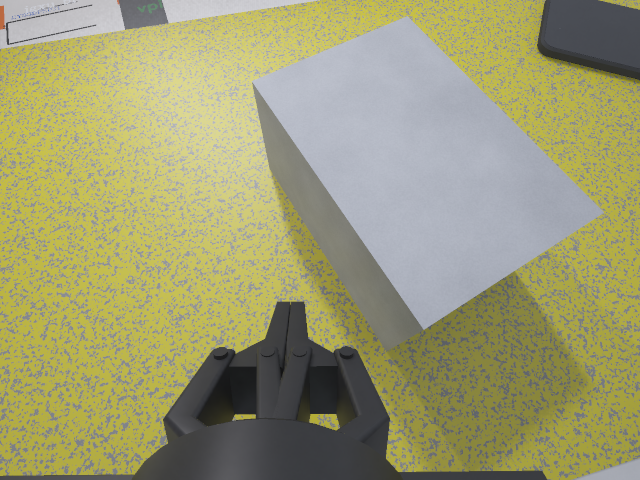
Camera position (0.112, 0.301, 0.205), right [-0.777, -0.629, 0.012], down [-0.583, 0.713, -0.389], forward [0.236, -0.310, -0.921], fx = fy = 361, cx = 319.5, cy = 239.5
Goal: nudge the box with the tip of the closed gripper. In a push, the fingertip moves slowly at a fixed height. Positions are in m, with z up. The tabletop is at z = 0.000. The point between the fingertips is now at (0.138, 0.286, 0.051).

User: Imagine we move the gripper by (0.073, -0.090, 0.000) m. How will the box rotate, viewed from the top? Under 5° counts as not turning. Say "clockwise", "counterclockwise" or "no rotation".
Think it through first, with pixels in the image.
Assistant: The push goes from (291, 322) to (297, 108).
In the image, it goes mostly up.
The center of mass is at (396, 185). Projected to the push's height, it's at (402, 170).
The push's line passes left of the center of mass.
Pushing up, left of the center of mass, turns it clockwise.
Answer: clockwise

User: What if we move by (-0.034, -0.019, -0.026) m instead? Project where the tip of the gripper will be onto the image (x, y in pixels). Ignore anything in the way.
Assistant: (372, 345)

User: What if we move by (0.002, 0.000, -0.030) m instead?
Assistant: (292, 330)

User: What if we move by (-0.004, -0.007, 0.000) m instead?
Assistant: (308, 314)

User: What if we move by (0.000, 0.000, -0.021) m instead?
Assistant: (294, 330)

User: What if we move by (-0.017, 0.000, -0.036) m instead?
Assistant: (321, 356)

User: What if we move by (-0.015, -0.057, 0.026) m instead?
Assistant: (410, 221)

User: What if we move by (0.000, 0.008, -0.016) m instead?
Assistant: (282, 341)

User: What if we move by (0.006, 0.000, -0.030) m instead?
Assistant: (286, 325)
